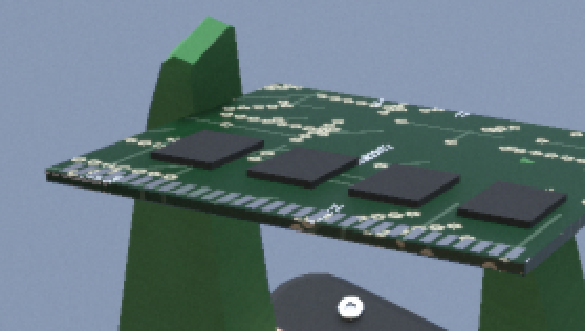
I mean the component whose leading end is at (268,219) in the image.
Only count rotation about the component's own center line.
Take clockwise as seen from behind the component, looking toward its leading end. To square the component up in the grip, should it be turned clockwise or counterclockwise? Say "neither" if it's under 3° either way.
counterclockwise

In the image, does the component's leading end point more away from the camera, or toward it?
toward
